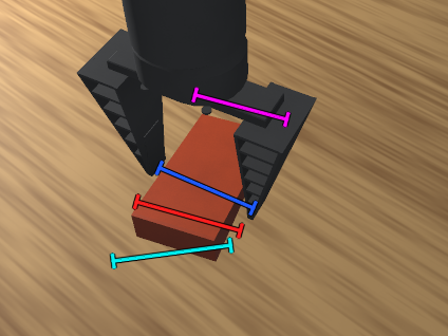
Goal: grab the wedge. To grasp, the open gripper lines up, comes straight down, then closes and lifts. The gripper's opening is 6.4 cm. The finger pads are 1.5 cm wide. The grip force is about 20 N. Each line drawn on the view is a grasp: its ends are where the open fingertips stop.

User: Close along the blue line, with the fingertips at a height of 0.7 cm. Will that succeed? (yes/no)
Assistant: yes
